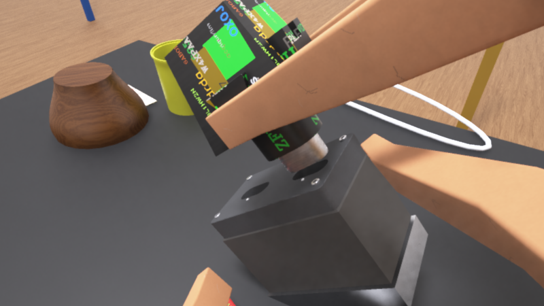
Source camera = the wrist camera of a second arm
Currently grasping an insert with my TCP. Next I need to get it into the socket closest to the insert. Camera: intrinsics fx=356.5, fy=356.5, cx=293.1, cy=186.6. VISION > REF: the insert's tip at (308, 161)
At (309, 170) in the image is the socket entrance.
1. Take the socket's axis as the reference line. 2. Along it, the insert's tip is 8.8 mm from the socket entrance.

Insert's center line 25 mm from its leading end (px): (279, 120)
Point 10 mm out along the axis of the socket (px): (299, 155)
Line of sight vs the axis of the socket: 71°
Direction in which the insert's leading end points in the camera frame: [0.57, 0.75, 0.33]
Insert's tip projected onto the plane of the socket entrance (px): (318, 175)
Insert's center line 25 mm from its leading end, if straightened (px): (279, 120)

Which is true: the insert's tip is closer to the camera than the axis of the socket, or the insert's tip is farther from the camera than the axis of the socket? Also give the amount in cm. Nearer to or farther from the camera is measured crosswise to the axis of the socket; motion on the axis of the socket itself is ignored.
1.47 cm closer

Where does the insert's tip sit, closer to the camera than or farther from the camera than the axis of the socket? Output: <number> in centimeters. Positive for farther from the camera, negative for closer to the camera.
-1.47

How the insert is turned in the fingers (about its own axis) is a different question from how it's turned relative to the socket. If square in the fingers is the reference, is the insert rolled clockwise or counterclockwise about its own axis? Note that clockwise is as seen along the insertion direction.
Counterclockwise

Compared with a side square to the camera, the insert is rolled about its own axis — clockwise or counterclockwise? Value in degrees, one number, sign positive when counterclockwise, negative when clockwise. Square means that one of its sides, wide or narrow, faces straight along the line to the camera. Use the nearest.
-31

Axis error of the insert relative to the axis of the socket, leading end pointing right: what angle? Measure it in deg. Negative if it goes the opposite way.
0

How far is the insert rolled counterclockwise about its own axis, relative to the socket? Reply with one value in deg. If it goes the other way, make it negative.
+9
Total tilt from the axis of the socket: 0°
